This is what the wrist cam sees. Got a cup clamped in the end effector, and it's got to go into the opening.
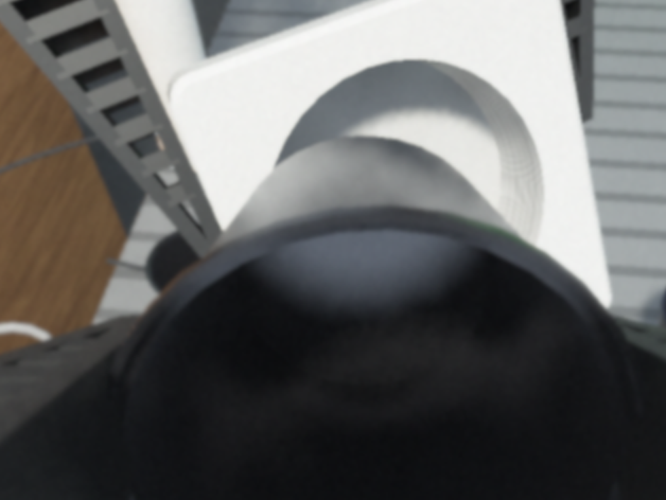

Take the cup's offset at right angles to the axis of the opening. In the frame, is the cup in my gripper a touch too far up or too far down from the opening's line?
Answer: down

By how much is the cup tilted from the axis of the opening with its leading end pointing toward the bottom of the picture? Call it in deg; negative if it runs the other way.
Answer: -7

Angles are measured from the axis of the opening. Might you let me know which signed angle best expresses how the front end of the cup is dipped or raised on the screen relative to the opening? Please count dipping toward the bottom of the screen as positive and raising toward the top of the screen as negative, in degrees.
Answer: -7°

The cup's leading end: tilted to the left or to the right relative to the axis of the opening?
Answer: right

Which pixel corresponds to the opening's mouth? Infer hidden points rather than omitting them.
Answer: (411, 216)

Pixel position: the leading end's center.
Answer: (366, 272)

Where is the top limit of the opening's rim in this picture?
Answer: (413, 58)

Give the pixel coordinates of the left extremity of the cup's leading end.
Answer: (230, 270)

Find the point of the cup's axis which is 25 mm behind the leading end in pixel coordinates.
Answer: (370, 338)

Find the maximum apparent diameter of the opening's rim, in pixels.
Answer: 298 px

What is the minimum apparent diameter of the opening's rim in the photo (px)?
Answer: 272 px

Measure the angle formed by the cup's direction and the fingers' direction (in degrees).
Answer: 12°

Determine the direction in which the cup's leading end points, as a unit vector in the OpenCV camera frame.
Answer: [-0.05, -0.52, 0.85]

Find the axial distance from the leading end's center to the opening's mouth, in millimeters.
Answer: 23.6 mm

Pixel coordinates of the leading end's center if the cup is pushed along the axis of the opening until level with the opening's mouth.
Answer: (336, 240)

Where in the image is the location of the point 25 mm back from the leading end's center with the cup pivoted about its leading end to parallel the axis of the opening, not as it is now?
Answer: (408, 318)

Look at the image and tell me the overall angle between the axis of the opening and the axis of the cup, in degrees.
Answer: 15°
